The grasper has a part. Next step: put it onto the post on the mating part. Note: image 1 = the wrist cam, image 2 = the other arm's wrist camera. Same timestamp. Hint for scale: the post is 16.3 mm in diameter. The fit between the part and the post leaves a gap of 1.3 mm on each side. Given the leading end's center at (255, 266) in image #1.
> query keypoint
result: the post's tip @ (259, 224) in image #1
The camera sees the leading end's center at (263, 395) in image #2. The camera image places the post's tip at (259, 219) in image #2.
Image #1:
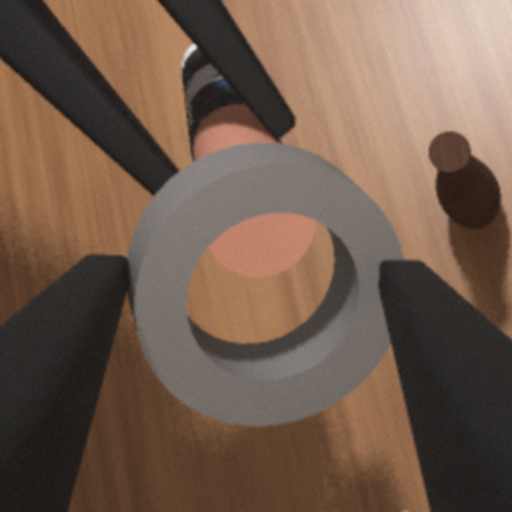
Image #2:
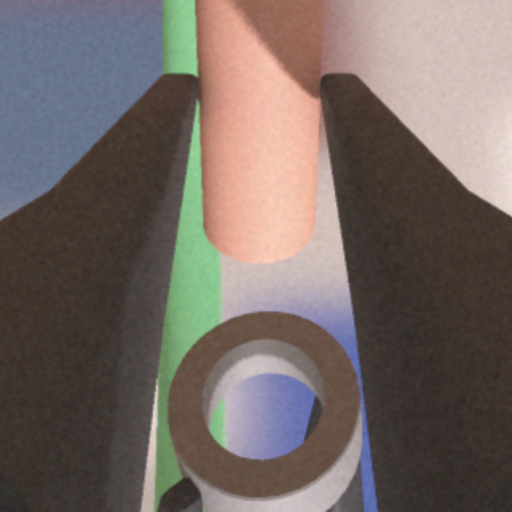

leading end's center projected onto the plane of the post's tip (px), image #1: (236, 192)
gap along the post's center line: 0.0300 m
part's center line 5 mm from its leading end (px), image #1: (265, 283)
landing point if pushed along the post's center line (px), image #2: (263, 250)
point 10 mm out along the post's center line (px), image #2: (259, 270)
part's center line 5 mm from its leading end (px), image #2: (266, 414)
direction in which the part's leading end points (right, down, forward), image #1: [-0.22, -0.19, 0.96]
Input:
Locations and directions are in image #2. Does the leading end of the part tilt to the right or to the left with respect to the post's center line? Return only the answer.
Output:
left
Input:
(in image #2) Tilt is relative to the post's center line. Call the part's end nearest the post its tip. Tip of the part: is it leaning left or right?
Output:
Left.
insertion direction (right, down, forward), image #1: [-0.09, -0.19, 0.98]
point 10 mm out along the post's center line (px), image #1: (266, 247)
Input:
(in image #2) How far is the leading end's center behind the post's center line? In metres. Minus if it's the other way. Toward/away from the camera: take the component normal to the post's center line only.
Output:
-0.0059
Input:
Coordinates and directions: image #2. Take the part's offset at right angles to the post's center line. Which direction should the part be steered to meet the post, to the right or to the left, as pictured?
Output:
It should be steered to the left.
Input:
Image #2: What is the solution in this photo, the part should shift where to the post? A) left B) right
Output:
A
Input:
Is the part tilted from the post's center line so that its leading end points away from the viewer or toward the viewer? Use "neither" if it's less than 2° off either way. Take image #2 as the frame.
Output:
toward
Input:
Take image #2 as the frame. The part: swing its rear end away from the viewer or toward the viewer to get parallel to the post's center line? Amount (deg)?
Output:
toward, 5°
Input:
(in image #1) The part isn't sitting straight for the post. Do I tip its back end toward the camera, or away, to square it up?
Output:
Toward
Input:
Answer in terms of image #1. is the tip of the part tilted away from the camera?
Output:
no
